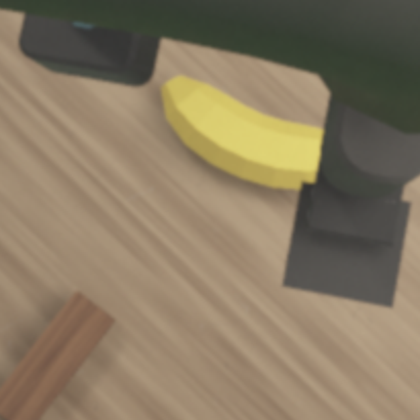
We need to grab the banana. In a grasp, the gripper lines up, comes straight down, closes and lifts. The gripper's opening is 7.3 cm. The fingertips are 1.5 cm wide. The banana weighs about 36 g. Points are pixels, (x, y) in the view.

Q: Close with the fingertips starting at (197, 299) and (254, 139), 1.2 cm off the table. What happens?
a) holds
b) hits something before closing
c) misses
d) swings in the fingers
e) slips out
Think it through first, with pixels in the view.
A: Way in: a finger hits the banana at (259, 127).
Answer: b
